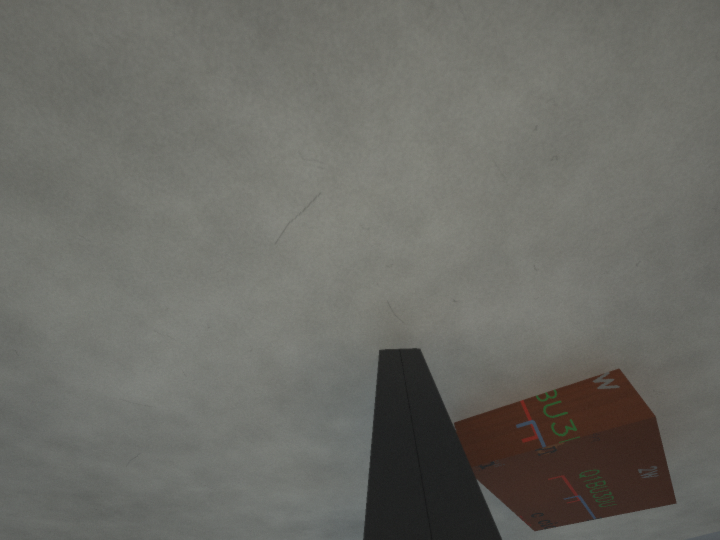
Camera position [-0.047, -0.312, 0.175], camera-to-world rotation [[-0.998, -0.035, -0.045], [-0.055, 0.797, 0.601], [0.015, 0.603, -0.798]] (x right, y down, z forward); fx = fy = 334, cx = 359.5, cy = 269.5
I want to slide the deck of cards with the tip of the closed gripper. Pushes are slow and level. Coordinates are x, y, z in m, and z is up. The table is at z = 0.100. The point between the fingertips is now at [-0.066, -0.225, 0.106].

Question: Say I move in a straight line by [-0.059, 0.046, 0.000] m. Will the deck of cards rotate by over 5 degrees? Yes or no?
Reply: No
